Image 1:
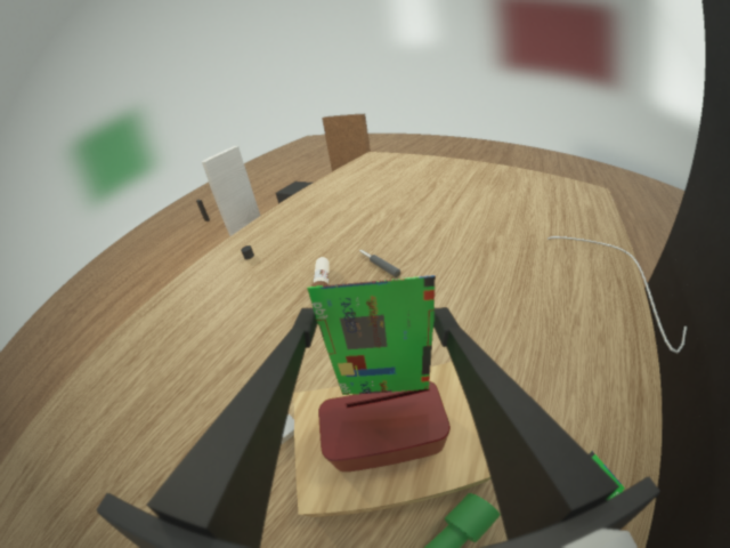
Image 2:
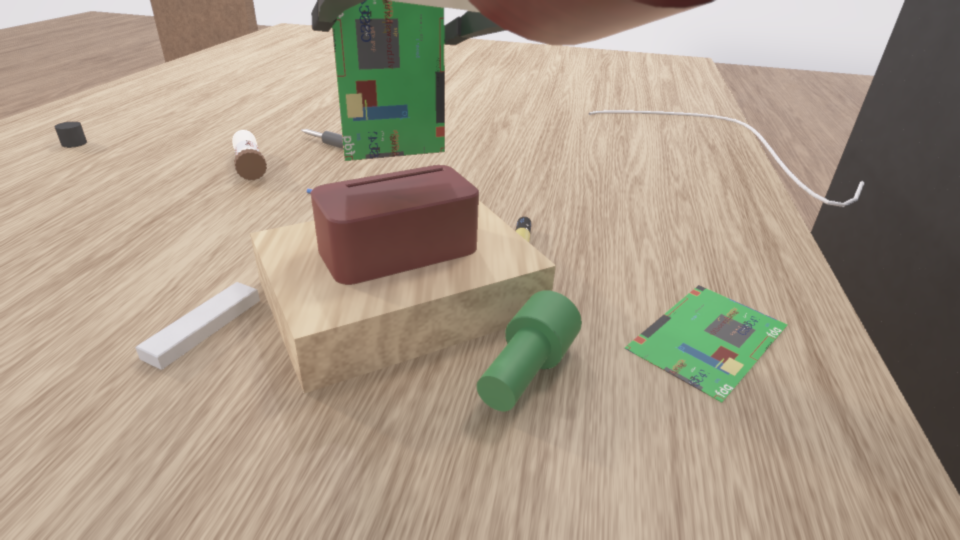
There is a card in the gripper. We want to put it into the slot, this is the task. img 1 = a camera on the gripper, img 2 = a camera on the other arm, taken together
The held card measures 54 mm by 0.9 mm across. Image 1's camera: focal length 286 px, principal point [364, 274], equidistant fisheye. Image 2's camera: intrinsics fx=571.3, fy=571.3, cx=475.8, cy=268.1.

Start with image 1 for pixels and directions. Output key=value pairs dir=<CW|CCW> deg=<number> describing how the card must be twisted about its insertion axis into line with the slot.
dir=CCW deg=8
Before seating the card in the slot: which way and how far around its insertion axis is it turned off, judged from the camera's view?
clockwise 8°
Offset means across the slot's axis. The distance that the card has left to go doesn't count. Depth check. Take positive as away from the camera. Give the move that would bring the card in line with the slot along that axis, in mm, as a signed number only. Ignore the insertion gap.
+2
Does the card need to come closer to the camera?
No.
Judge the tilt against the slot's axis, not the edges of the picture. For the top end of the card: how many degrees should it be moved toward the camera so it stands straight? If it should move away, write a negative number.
+4°
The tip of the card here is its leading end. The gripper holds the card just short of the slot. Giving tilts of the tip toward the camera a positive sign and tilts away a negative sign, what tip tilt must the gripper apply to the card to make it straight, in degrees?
-4°
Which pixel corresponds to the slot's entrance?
[387, 397]
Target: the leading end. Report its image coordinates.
[385, 392]
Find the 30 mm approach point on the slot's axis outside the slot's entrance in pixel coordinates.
[384, 375]
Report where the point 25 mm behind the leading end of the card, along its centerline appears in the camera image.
[382, 369]
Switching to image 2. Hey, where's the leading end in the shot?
[396, 156]
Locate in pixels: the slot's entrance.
[397, 177]
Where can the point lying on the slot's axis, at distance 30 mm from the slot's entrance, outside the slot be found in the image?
[395, 123]
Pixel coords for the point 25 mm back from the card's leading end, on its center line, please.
[393, 108]
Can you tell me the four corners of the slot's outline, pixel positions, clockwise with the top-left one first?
[346, 185], [442, 168], [444, 169], [348, 186]
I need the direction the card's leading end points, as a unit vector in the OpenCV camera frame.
[-0.02, 0.87, 0.49]
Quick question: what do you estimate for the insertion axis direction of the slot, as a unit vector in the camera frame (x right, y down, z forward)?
[-0.03, 0.84, 0.54]
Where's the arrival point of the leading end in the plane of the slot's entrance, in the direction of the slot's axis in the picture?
[397, 178]
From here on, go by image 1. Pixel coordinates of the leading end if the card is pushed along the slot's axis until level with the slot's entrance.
[386, 400]
